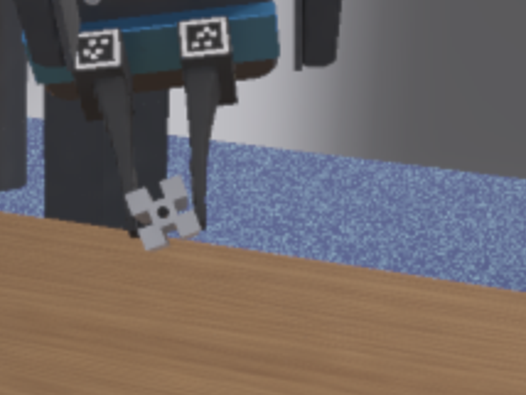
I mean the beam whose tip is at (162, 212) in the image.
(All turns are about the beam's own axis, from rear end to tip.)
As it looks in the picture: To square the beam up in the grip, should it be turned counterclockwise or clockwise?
clockwise
